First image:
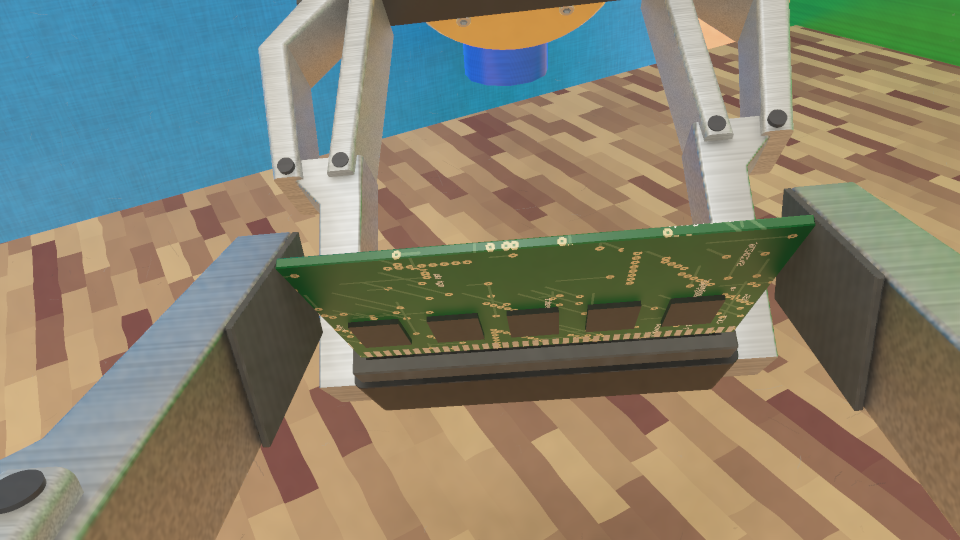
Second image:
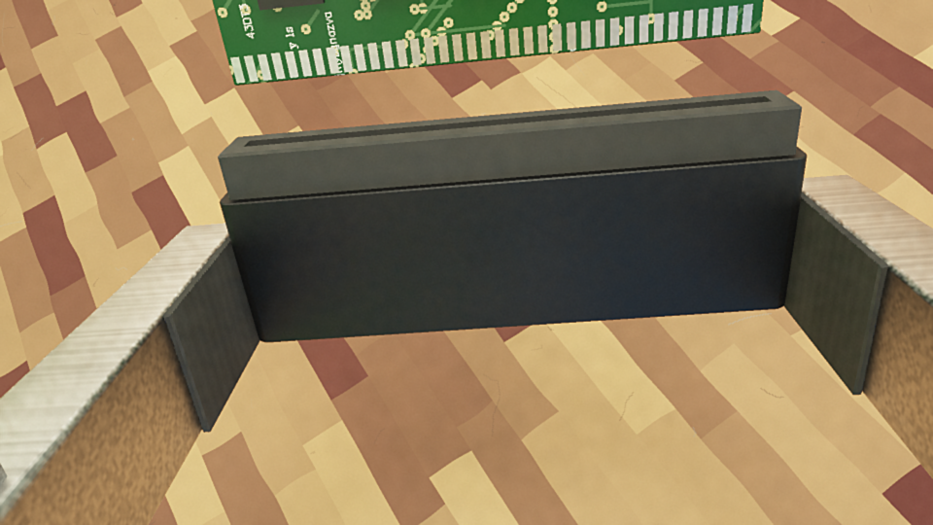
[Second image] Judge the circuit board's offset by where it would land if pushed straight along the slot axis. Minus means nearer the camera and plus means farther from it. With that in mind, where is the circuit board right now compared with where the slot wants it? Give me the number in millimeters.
+2.6 mm
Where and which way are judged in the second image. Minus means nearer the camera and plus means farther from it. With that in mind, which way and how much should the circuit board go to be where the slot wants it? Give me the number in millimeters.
-2.6 mm
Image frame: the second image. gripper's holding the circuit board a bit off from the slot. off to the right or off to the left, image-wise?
to the left
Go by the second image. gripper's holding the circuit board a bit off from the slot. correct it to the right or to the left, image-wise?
to the right
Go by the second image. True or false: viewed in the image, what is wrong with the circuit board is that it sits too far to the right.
False
